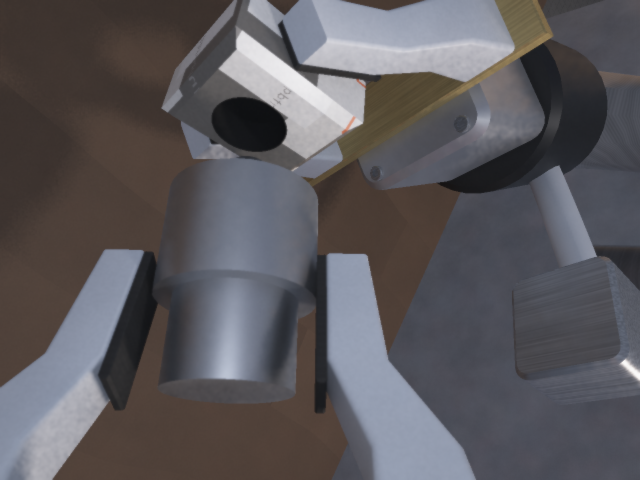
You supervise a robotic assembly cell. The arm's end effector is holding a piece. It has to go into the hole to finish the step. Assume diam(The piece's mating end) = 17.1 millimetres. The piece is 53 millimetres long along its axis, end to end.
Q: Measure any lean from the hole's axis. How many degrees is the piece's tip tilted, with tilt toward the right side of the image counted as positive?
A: -5.6°

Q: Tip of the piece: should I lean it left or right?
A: Right.

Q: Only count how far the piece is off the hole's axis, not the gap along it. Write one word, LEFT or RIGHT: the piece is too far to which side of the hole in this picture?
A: RIGHT

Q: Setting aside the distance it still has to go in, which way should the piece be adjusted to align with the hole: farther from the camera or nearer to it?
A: Nearer

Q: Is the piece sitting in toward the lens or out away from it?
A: out

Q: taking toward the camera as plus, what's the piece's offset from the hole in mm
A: -8.6 mm

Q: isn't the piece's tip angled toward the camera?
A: yes
